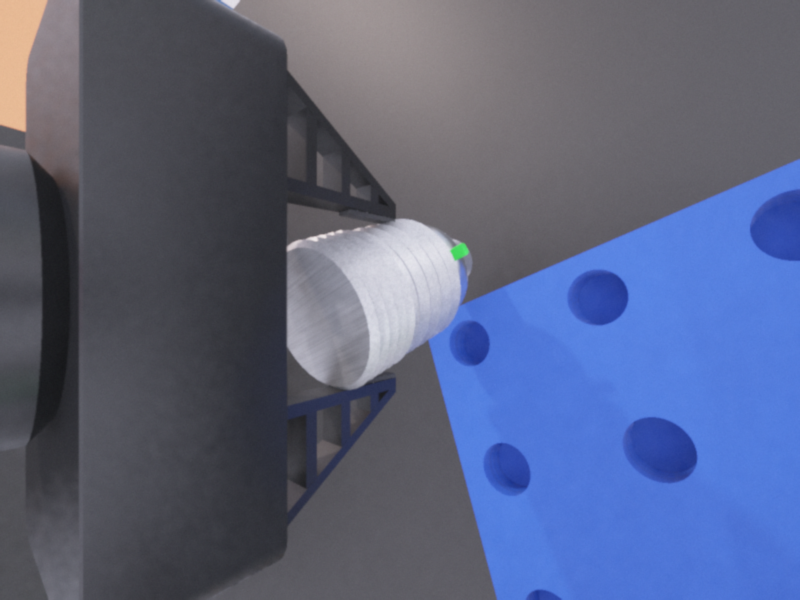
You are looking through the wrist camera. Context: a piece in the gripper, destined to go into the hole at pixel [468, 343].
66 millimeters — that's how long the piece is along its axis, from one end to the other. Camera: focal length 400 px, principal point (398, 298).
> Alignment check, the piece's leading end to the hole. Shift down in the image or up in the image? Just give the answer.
Down
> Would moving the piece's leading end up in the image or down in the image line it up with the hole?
Down
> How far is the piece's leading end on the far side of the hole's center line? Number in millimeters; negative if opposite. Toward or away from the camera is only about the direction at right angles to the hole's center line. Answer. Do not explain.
7.5
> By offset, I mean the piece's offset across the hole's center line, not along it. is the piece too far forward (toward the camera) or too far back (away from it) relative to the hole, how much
too far back, 7.5 mm
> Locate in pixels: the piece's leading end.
(454, 260)
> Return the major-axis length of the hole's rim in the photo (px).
46
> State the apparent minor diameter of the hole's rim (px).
40
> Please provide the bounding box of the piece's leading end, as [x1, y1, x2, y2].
[436, 240, 472, 280]
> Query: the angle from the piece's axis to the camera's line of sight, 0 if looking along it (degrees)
34
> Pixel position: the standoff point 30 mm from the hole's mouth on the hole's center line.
(419, 344)
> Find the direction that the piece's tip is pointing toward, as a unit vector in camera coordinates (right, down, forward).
[0.63, -0.29, 0.72]
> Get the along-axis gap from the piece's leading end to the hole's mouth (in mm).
5.4
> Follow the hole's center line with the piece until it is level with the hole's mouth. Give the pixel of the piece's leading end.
(461, 262)
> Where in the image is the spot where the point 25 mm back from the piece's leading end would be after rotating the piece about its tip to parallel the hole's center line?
(412, 249)
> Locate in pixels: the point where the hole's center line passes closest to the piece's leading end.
(461, 343)
